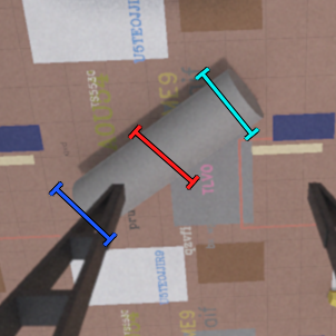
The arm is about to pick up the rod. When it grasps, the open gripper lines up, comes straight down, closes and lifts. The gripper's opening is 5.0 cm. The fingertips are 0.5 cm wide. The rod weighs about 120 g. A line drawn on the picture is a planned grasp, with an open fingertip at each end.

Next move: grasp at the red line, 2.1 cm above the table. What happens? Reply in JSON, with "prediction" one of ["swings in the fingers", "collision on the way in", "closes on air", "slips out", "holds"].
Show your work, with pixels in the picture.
Open fingertips: [135, 131] and [192, 182]
Way in: clear.
The fingers overlap it by 1.5 cm from their tips.
Width at the pads: 3.6 cm
Once gripped, the pads press on it about 15° from head-on.
Weight: about 120 g
Center of mass: [166, 149], 0.3 cm horizontally from the middle of where it's gripped
The pads can hold that.
Answer: {"prediction": "holds"}
